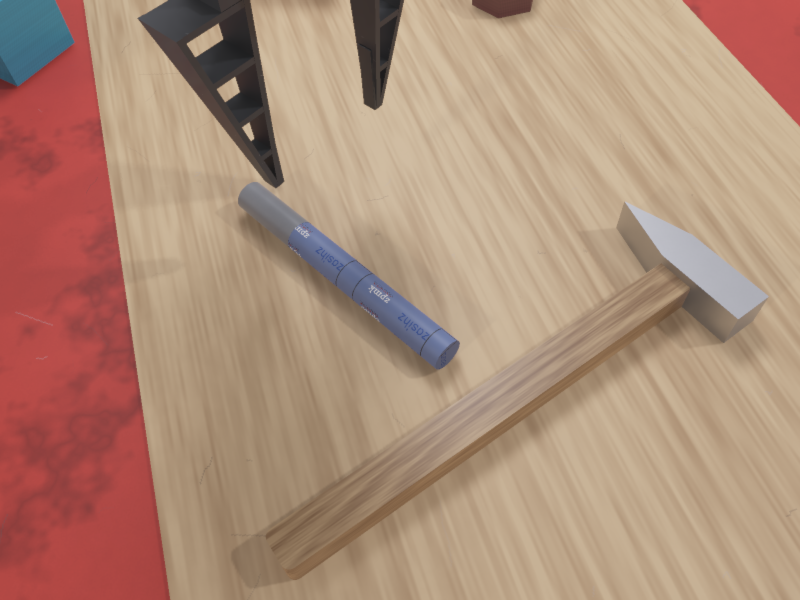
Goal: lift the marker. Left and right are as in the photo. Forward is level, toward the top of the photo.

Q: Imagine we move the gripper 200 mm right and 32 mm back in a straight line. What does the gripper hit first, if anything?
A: Nothing
